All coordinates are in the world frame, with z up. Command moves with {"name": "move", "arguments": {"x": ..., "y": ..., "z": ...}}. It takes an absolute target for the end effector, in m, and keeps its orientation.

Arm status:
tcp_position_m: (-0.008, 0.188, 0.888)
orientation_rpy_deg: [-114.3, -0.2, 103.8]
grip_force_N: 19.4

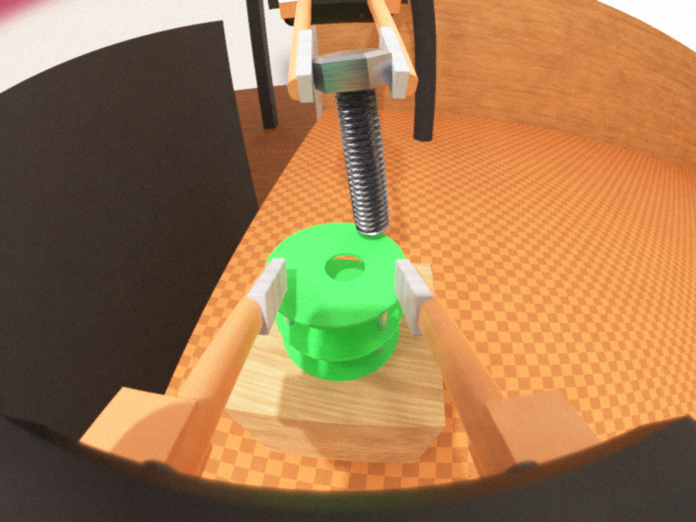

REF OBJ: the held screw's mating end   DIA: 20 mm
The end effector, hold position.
{"name": "move", "arguments": {"x": -0.008, "y": 0.188, "z": 0.888}}
